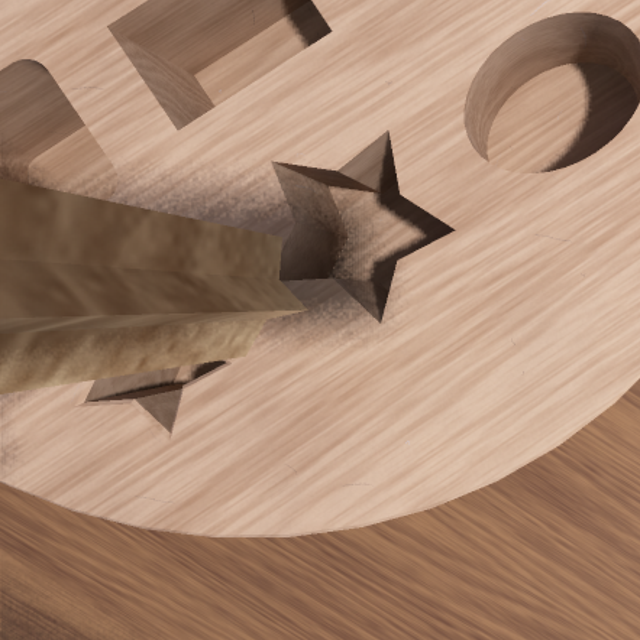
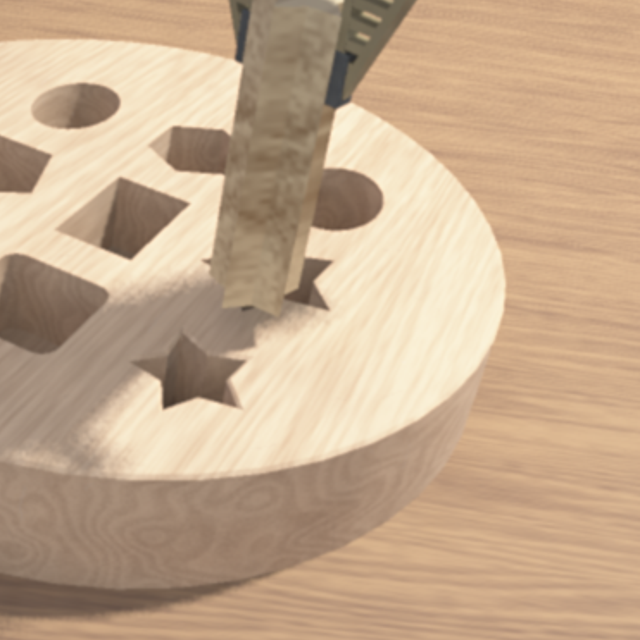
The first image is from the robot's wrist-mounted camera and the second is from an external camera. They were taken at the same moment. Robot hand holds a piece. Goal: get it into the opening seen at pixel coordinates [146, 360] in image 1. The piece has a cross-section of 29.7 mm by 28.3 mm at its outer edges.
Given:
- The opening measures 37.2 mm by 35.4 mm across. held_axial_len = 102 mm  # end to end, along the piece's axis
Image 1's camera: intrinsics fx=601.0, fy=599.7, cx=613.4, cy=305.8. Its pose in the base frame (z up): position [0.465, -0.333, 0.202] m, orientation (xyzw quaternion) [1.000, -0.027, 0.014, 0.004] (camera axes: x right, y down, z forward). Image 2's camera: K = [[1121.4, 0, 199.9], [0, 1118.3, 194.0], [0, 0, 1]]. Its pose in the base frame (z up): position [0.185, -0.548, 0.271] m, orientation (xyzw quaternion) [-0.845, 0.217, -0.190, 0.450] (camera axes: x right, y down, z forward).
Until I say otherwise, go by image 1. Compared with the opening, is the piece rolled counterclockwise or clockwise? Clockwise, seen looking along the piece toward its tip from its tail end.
Clockwise
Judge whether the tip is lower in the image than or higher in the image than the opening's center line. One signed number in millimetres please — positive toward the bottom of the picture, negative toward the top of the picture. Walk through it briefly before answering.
Tip at (244, 290), opening at (146, 360)
Gap along the axis ≈ 10.9 mm
Pushed straight in, it lands at (269, 291)
Its miss has a component of 60.7 px toward the top of the picture
Scale that way ≈ 3.91 px/mm
Offset = 60.7 / 3.91 = 15.5 mm
Answer: -15.5
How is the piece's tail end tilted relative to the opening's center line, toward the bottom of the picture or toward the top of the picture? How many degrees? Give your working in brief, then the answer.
Tip at (244, 290)
50 mm back along its center line: (55, 284)
If it were straight, that would be at (54, 285)
The difference has a component of 0.4 px toward the top of the picture
At about 6.47 px/mm, that's 0.4 / 6.47 = 0.1 mm
Its tail end leans asin(0.1 / 50) = 0° that way
Answer: 0°
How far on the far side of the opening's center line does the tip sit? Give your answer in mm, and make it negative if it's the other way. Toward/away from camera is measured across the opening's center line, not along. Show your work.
Image 1: tip at (244, 290), opening at (146, 360)
Image 2: tip at (252, 289), opening at (192, 371)
Let g be the gap along the axis, d the offset away from image 1's camera, and s the offset downward in image 1
s ≈ -15.5 mm
In image 1 it looks -20.0 mm out along the axis: 0.6 g + 0.8 d + 0.05 s = -20.0
In image 2 it looks 29.1 mm out along the axis: 0.76 g - 0.41 d - 0.5 s = 29.1
Solving: g = 10.8 mm, d = -32.1 mm
Answer: -32.1
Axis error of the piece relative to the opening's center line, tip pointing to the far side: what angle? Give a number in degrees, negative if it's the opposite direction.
0
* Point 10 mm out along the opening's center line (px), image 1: (114, 364)
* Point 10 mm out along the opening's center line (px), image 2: (196, 346)
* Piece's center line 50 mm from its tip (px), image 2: (277, 156)
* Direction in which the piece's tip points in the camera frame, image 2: [-0.13, 0.84, 0.52]
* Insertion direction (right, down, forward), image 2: [-0.13, 0.84, 0.52]
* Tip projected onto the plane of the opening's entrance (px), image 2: (247, 315)
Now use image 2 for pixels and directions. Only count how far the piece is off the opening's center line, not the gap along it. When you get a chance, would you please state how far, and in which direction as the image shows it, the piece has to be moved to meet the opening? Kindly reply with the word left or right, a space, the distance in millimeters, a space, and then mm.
left 14.2 mm
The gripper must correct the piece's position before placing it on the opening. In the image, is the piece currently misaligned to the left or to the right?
To the right
